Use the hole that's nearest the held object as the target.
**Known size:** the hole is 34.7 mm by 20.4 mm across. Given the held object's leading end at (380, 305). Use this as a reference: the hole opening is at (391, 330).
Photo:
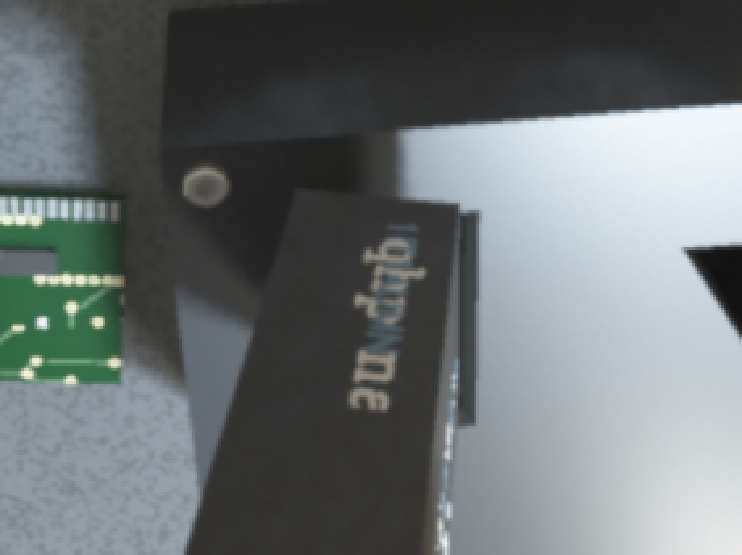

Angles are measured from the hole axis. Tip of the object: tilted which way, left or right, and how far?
15° to the right
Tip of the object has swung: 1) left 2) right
2
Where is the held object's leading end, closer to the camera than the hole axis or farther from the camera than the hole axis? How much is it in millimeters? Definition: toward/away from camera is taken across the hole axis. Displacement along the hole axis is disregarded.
13 mm closer
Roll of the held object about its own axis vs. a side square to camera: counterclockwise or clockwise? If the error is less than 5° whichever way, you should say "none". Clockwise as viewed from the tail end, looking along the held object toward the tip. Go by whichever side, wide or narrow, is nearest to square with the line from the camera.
Counterclockwise
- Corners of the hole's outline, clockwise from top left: (310, 233), (466, 221), (464, 418), (321, 429)
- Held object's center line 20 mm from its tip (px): (357, 431)
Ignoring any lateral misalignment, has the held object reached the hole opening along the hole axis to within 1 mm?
No
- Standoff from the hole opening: 9 mm
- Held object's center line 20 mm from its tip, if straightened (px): (403, 432)
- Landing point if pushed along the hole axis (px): (371, 258)
